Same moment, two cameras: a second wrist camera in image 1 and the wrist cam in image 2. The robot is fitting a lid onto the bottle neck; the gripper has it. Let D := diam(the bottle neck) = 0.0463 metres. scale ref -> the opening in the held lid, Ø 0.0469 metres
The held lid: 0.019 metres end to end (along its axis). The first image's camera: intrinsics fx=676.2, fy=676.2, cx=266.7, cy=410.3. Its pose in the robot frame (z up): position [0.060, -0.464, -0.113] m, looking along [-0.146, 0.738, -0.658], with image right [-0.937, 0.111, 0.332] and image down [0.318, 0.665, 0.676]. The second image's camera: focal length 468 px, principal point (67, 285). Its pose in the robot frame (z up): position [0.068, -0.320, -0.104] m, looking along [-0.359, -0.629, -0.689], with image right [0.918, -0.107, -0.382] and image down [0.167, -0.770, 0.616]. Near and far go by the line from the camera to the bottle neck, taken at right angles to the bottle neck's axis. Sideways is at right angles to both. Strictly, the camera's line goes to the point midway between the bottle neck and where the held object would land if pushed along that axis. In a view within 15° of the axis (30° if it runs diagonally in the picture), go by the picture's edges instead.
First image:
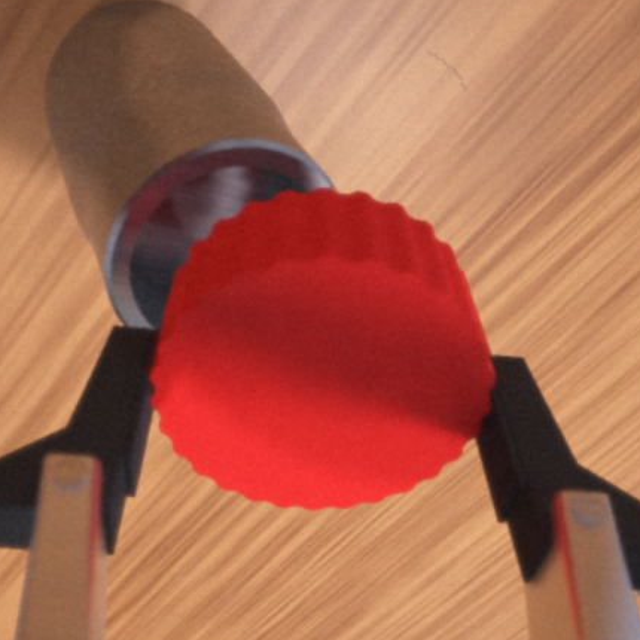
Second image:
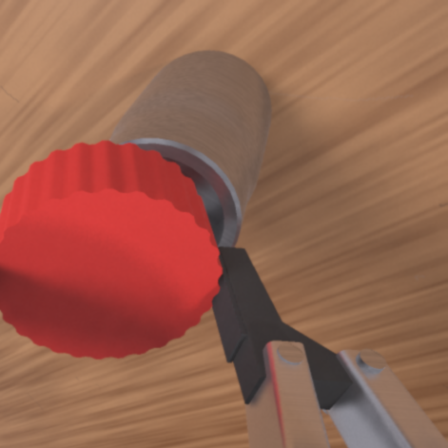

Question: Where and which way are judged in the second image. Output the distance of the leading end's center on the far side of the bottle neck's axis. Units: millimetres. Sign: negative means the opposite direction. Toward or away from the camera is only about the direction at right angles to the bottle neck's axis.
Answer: -0.5
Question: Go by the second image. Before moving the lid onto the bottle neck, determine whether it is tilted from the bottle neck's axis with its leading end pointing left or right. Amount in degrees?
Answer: 20.4° left
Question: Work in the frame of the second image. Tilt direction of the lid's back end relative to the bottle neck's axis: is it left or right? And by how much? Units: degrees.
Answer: 20.4° right
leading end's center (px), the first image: (316, 329)
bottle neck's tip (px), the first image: (232, 266)
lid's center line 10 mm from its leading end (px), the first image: (318, 366)
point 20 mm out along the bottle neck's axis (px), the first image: (269, 331)
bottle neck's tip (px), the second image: (153, 219)
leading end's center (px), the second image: (100, 235)
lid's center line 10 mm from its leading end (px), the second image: (101, 261)
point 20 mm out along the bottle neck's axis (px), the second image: (133, 261)
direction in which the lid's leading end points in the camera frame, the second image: [0.03, -0.69, 0.72]
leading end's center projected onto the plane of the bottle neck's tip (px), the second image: (121, 201)
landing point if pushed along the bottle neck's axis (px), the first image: (281, 273)
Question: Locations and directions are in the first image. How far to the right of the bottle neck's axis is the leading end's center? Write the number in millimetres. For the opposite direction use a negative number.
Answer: +7.0
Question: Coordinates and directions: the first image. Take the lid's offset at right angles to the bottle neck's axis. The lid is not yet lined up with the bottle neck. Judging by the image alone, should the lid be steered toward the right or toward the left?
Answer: Toward the left
